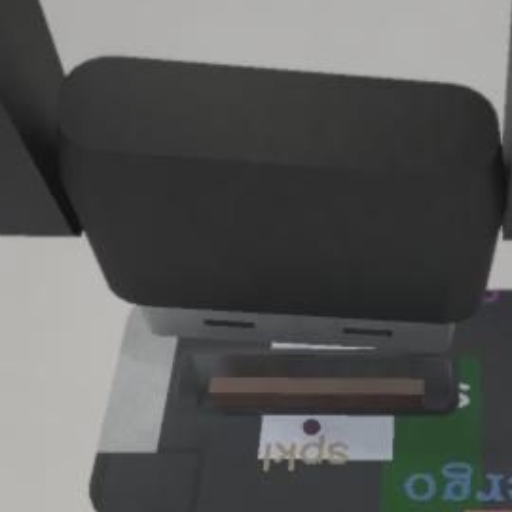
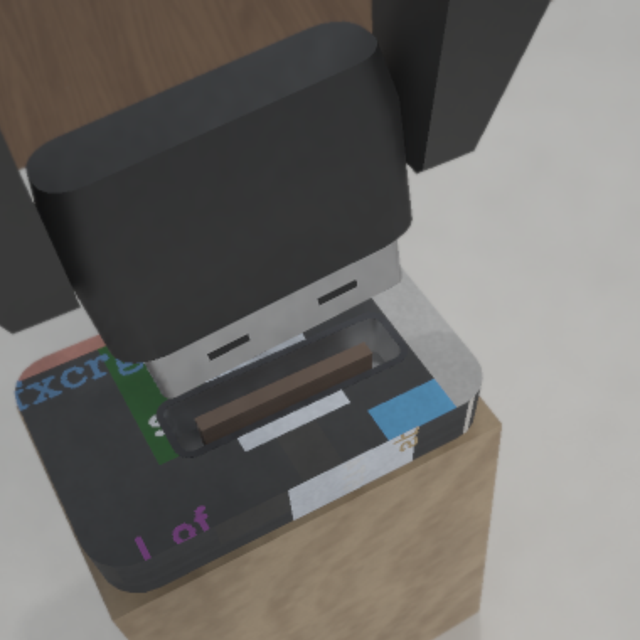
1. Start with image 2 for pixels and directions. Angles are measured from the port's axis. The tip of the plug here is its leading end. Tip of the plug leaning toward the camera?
Yes

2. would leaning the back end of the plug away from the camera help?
no

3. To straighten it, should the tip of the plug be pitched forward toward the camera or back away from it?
The tip should be pitched back away from the camera.

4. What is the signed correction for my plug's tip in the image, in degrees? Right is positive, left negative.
-7°
